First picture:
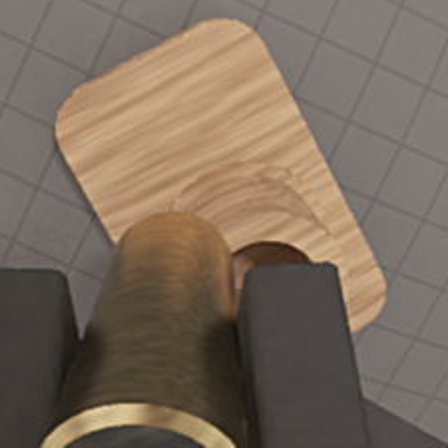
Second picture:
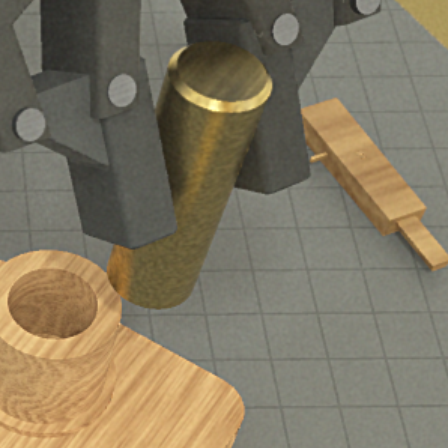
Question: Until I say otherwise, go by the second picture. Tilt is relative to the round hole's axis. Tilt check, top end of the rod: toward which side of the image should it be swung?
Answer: Left
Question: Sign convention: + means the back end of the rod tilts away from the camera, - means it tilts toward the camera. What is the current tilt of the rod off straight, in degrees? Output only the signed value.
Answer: +3
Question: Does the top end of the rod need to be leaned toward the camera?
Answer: Yes
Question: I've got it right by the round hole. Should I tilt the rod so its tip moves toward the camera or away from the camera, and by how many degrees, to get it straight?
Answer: Tip away from the camera, 3°
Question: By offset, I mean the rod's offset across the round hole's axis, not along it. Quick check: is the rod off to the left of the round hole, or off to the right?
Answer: It's off to the right.
